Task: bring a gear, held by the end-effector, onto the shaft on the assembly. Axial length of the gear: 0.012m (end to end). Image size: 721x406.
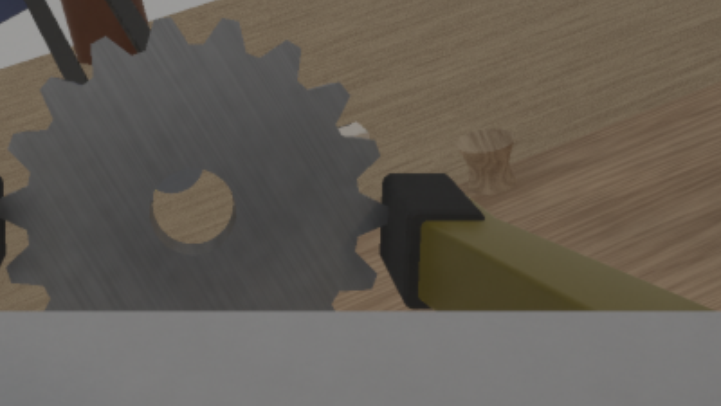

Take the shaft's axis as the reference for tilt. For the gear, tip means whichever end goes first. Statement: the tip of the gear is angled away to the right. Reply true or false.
true
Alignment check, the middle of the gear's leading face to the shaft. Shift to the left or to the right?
left
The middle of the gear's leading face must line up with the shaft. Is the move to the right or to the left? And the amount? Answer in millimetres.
2.7 mm left
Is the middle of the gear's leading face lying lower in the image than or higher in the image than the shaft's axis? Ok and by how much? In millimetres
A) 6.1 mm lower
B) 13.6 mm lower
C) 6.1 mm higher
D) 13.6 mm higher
A
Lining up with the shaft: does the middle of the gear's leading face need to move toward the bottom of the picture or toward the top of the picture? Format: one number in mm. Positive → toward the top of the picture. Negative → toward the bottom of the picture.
6.1
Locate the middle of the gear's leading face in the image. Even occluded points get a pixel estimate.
[192, 203]
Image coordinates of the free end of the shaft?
[171, 160]
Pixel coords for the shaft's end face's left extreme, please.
[138, 160]
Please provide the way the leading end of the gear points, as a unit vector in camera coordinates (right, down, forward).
[0.00, -0.03, 1.00]
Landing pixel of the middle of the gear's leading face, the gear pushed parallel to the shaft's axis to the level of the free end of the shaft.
[188, 197]
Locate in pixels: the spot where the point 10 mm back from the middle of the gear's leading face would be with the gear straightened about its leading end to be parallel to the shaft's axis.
[197, 210]
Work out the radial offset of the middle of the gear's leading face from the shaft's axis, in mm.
6.7
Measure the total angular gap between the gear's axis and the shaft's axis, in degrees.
4
